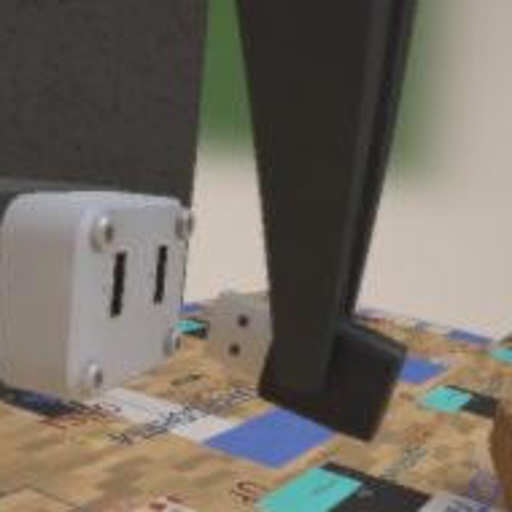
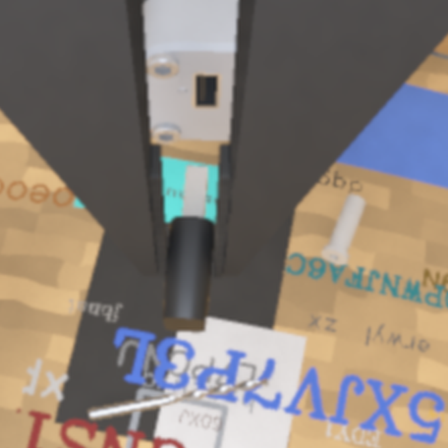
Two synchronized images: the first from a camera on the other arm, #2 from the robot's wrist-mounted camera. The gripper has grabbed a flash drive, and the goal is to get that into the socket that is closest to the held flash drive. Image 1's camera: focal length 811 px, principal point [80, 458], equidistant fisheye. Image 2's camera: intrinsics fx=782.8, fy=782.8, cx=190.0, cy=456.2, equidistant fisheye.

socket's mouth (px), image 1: [118, 284]
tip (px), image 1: [215, 322]
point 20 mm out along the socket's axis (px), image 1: [218, 301]
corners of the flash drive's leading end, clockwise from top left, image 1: [219, 291], [229, 288], [211, 351], [200, 355]
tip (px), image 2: [197, 175]
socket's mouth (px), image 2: [206, 91]
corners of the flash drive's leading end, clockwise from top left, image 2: [186, 164], [208, 166], [207, 185], [187, 184]
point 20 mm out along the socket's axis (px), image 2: [205, 166]
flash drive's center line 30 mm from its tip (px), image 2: [185, 311]
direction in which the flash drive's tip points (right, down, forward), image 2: [0.08, -1.00, 0.00]
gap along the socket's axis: 20.3 mm
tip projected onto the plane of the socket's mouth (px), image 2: [198, 99]
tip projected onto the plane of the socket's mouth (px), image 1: [112, 303]
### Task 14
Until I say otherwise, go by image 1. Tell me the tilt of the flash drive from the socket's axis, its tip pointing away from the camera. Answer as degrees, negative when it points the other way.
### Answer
2
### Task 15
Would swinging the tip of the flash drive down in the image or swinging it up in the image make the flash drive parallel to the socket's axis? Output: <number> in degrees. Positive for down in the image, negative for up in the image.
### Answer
10
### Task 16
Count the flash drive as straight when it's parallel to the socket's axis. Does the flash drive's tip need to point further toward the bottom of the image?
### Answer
Yes
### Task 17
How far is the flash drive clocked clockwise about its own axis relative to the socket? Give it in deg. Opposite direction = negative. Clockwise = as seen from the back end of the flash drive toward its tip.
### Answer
0
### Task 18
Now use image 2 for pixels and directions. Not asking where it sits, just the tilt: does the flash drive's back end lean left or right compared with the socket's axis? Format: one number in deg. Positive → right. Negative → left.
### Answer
-4
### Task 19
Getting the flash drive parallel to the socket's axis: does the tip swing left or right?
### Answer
left
